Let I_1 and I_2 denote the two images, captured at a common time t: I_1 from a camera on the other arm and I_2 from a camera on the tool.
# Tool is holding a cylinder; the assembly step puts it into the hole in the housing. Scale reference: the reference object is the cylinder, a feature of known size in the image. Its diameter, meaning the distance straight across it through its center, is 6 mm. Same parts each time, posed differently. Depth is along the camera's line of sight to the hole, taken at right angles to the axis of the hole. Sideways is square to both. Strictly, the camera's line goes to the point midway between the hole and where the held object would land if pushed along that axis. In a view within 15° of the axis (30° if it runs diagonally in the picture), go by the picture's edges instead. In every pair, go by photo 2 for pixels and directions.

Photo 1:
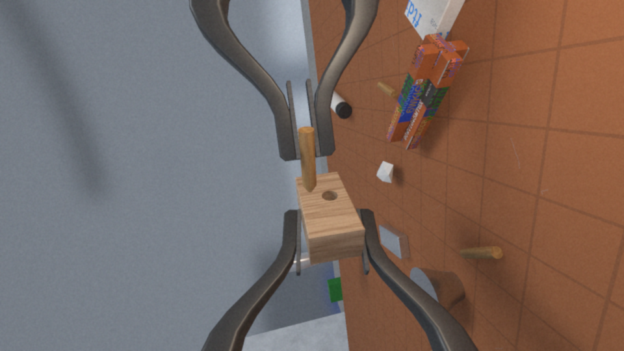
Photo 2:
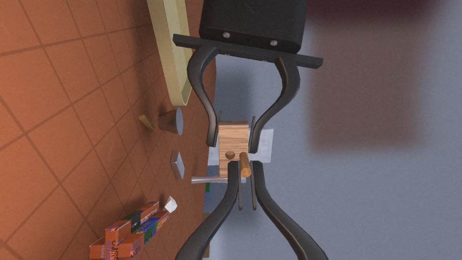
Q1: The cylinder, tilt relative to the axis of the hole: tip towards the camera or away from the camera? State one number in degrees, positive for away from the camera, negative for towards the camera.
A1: 0

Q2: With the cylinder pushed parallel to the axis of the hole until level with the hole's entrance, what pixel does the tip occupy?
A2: [242, 150]

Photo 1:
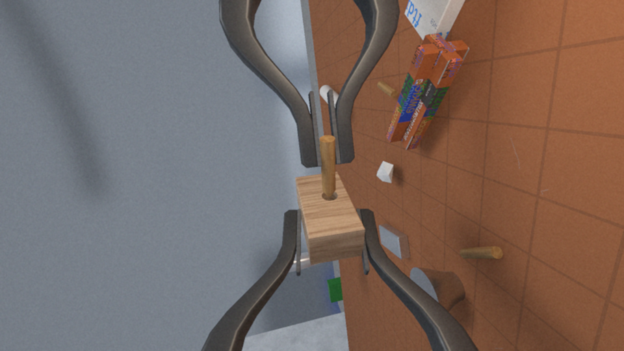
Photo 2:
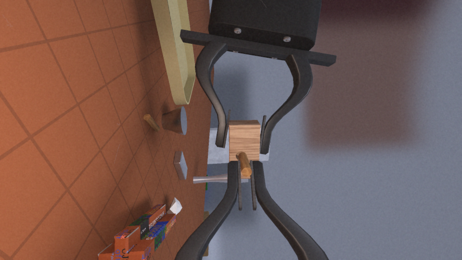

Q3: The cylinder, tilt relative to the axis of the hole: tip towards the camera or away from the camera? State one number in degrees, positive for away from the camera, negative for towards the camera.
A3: 1

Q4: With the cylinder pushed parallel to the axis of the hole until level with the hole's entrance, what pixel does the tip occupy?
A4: [242, 153]

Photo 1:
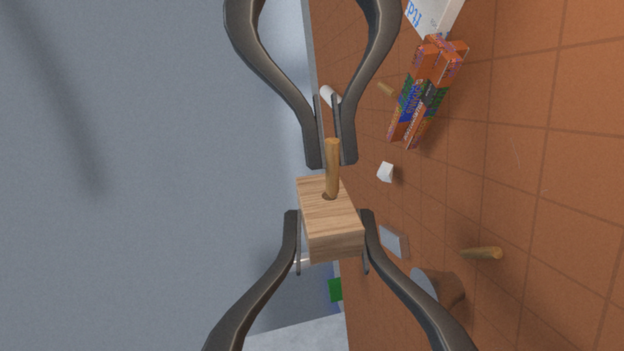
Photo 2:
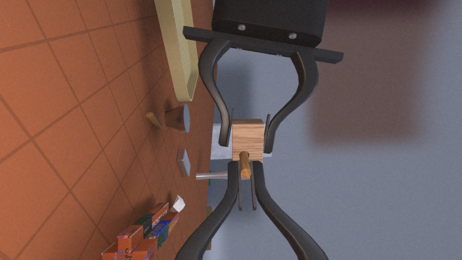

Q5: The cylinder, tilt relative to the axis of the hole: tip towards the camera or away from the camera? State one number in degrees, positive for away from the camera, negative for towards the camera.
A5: 0

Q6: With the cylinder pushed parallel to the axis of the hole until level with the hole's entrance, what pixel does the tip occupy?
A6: [243, 152]

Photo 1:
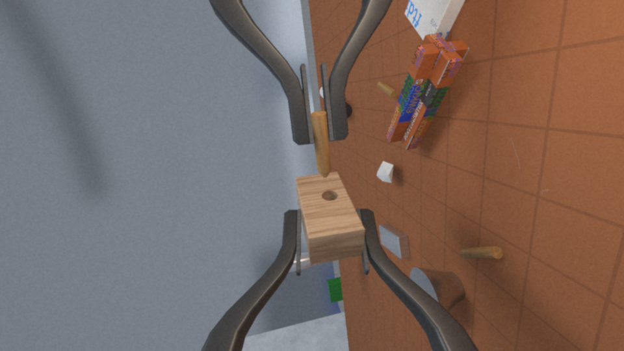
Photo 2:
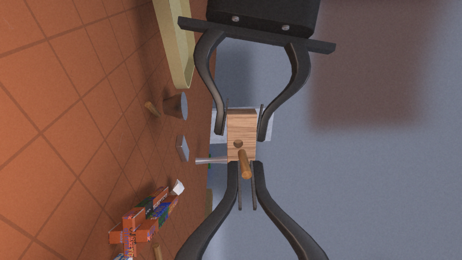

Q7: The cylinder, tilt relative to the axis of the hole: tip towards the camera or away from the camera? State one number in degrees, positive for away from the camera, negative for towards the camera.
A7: -3

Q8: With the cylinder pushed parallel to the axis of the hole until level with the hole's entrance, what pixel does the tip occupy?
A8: [240, 143]

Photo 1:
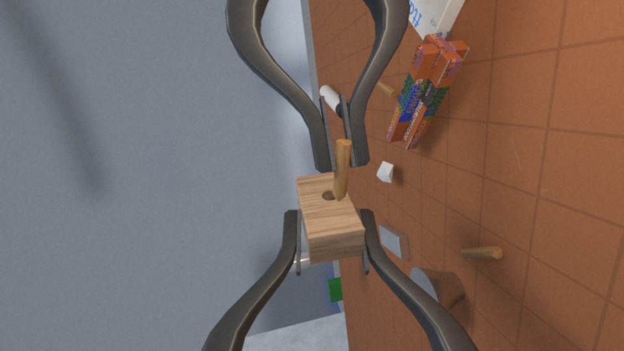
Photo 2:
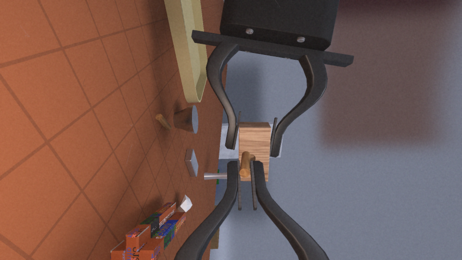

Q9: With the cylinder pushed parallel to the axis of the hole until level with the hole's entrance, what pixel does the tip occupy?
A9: [246, 152]

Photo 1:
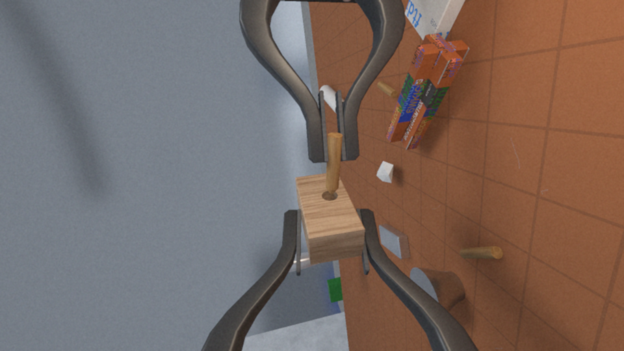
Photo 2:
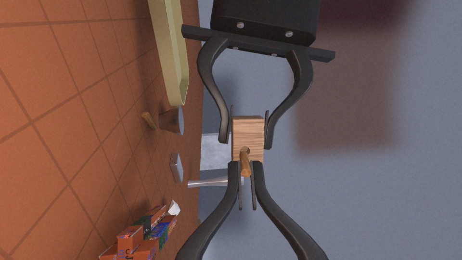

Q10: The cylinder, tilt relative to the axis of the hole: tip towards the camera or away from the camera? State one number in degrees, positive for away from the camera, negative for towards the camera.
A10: -2

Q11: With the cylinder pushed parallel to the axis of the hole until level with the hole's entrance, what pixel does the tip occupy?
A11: [243, 152]
